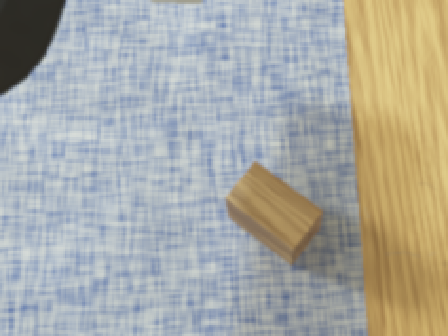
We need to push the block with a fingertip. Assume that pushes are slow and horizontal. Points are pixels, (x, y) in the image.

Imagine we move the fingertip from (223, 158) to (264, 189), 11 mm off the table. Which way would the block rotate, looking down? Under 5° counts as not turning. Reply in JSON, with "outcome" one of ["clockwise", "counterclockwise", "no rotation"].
{"outcome": "clockwise"}
